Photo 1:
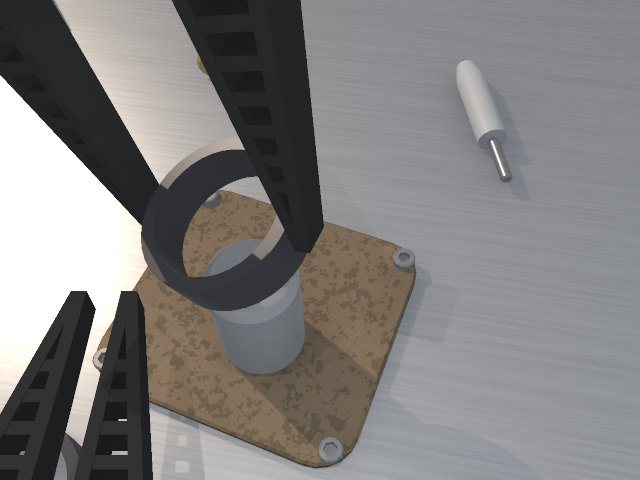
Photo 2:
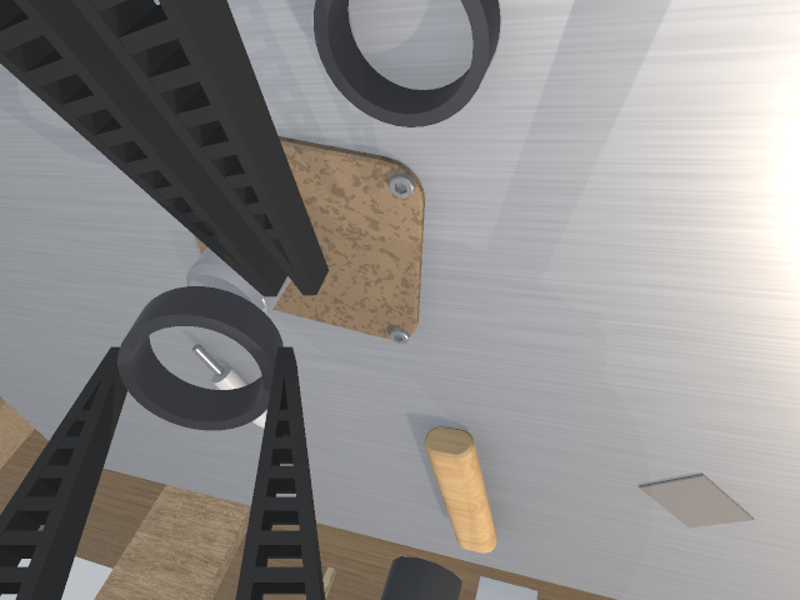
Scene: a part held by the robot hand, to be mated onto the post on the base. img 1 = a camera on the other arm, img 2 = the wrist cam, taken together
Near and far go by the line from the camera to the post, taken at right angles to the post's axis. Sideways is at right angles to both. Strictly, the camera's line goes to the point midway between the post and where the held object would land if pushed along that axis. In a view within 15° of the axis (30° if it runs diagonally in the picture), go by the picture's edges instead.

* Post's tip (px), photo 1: x=249, y=275
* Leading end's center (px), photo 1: x=240, y=234
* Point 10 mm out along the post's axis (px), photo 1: x=244, y=253
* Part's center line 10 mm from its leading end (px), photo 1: x=218, y=214
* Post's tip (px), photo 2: x=222, y=302
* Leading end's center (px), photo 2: x=211, y=346
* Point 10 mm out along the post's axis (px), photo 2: x=203, y=330
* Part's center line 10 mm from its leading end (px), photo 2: x=200, y=372
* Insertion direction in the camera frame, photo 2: [0.31, -0.70, 0.65]
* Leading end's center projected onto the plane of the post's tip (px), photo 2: x=233, y=313
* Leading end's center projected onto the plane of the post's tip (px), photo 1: x=246, y=261
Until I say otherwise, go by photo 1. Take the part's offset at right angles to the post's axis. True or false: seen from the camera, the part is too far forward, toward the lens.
False
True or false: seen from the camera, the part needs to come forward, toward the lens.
True
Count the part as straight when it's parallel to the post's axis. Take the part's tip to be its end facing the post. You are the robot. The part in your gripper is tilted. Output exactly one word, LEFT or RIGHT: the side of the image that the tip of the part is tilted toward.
RIGHT
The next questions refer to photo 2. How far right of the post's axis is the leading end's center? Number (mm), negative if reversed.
4.0
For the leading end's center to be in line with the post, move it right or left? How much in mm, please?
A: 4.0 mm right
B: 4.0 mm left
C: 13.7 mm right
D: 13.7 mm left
B
